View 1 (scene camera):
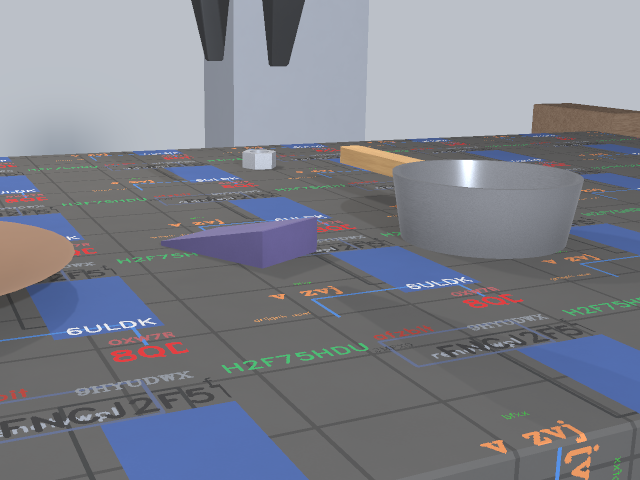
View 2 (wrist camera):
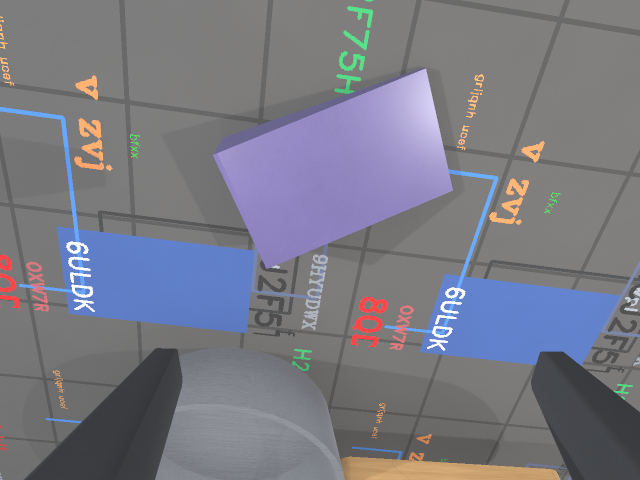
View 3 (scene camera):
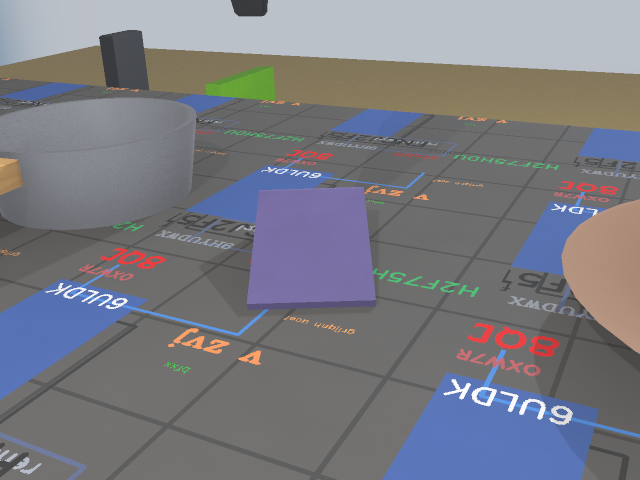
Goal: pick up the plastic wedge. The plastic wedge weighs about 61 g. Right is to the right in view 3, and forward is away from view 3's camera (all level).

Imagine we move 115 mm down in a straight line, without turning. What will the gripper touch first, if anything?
The plastic wedge
